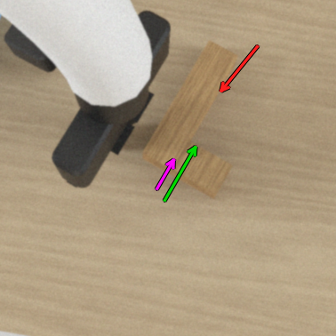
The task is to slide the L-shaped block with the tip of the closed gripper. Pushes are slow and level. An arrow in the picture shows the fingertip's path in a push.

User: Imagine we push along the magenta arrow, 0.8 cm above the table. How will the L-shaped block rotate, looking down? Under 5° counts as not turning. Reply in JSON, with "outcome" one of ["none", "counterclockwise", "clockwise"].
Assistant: {"outcome": "none"}
